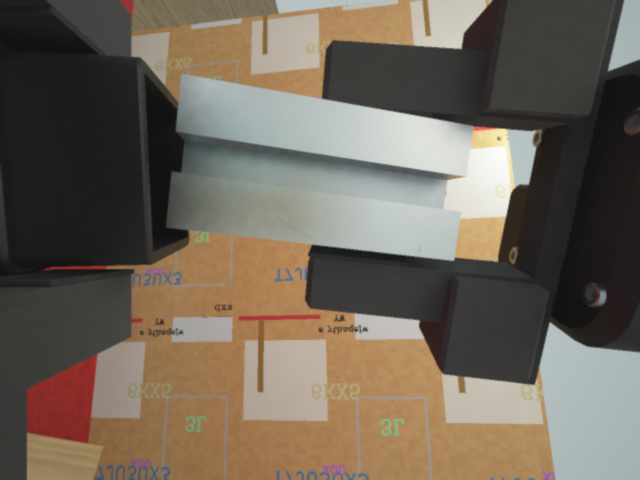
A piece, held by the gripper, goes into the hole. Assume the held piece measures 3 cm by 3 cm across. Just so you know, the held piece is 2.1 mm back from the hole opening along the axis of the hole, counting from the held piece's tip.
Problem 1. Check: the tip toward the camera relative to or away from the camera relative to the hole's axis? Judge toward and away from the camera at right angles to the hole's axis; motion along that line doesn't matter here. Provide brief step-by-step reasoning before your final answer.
Tip at (188, 162), hole at (170, 172)
Gap along the axis ≈ 2.1 mm
Pushed straight in, it lands at (179, 162)
Its miss has a component of 9.4 px away from the camera
Scale that way ≈ 1.03 px/mm
Offset = 9.4 / 1.03 = 9.1 mm
Final answer: Away
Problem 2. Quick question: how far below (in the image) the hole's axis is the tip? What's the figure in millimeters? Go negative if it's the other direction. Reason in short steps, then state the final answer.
Tip at (188, 162), hole at (170, 172)
Gap along the axis ≈ 2.1 mm
Pushed straight in, it lands at (179, 162)
Its miss has a component of 10.1 px up in the image
Scale that way ≈ 4.56 px/mm
Offset = 10.1 / 4.56 = 2.2 mm
Final answer: -2.2
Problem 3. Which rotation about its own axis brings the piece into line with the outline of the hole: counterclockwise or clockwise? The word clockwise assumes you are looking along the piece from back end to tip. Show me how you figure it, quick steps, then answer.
Across its tip, its midline runs from (182, 225) to (195, 98)
Matched to the hole, that would run from (182, 225) to (195, 97)
So it's rolled about 2° clockwise
Final answer: Counterclockwise
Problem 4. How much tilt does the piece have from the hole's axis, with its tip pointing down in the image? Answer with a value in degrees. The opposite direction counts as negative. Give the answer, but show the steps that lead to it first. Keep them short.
Tip at (188, 162)
50 mm back along its center line: (389, 191)
If it were straight, that would be at (391, 165)
The difference has a component of 25.5 px down in the image
At about 3.96 px/mm, that's 25.5 / 3.96 = 6.4 mm
Its back end leans asin(6.4 / 50) = 7° that way, so its tip points up in the image
Final answer: -7
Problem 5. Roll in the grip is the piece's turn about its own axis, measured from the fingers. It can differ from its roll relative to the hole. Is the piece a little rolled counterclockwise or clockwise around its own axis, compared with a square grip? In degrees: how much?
Clockwise, 8 degrees
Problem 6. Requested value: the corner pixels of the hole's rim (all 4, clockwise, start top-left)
(144, 72), (183, 116), (187, 237), (152, 251)
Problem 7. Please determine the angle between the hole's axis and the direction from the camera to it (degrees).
77 degrees
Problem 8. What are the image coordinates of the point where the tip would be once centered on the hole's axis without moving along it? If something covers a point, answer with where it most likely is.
(181, 172)
